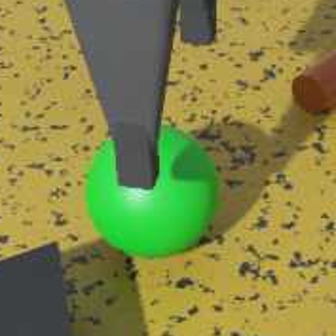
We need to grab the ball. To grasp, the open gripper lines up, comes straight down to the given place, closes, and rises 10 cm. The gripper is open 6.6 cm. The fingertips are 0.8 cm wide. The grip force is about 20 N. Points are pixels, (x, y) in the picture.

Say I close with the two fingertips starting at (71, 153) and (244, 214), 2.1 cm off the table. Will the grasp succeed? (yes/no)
yes
